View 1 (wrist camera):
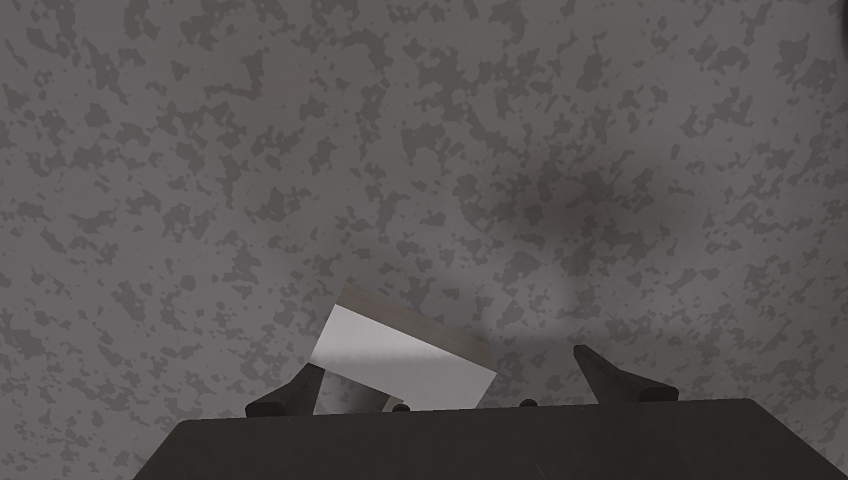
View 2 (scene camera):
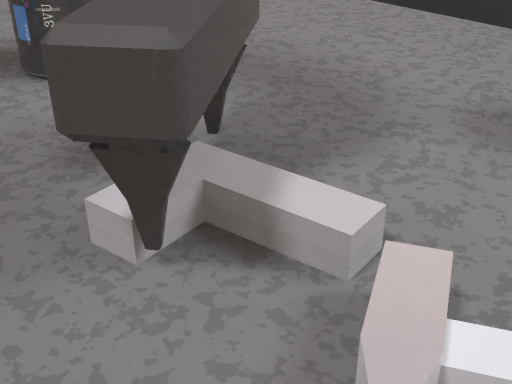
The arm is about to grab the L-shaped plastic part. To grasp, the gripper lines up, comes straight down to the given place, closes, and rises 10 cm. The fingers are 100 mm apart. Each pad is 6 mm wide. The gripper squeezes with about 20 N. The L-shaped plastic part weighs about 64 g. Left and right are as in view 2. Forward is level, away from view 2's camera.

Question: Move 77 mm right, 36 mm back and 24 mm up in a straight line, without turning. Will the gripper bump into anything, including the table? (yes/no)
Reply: no
